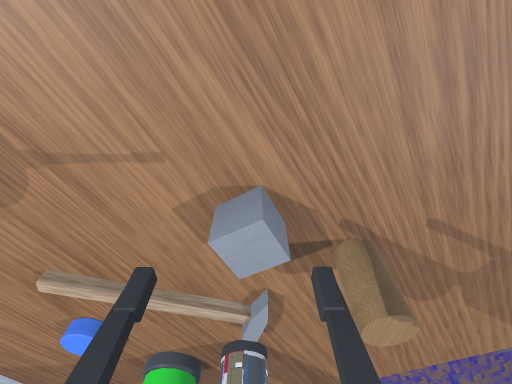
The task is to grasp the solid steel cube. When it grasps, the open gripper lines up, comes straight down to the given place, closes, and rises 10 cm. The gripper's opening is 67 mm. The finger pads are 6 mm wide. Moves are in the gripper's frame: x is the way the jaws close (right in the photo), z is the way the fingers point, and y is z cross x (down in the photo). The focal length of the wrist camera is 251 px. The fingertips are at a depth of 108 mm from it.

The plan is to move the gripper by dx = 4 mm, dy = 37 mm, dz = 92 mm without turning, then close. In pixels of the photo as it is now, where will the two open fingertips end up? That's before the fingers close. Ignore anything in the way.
(208, 213) and (290, 213)

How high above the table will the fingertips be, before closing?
31 mm

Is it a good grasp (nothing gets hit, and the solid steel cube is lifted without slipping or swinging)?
No

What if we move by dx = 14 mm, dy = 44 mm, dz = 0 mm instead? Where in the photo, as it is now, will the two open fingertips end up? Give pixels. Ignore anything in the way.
(201, 329) and (329, 329)

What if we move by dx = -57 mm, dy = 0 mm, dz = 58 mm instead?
(96, 199) and (203, 199)

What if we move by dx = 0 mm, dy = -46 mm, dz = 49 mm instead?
(169, 131) and (303, 130)
